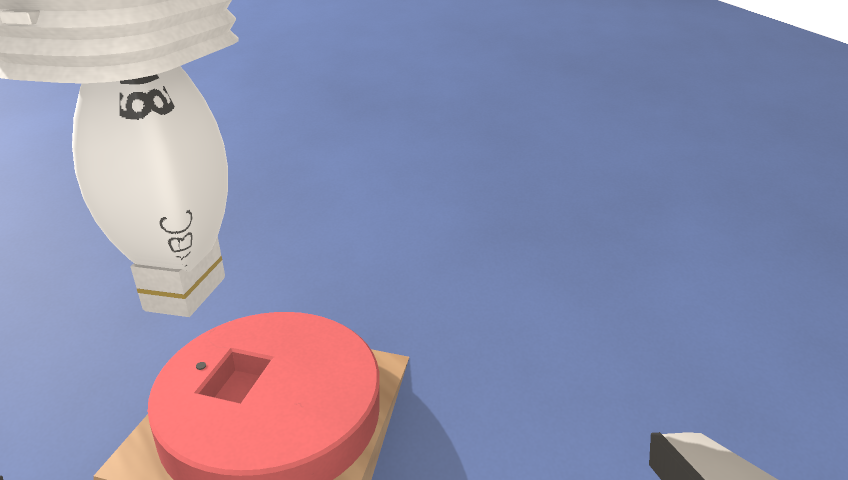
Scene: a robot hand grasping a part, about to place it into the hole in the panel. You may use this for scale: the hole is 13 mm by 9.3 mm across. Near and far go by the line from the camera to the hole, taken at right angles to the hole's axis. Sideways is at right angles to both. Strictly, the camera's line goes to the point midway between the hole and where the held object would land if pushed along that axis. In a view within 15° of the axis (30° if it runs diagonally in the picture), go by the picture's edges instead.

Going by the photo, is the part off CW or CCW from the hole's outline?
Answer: It's off 3° CCW.
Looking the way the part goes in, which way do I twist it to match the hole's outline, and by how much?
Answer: Clockwise, 3°
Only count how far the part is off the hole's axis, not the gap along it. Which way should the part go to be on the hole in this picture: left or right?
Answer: right
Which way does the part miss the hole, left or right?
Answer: left
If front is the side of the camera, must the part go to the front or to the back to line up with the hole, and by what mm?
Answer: To the back, 5.9 mm.
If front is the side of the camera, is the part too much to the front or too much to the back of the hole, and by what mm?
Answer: Too much to the front, 5.9 mm.
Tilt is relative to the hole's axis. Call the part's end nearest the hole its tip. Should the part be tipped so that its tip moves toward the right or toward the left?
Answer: Its tip should move toward the left.
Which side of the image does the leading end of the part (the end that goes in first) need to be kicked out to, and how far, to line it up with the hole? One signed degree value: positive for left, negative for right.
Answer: 2°
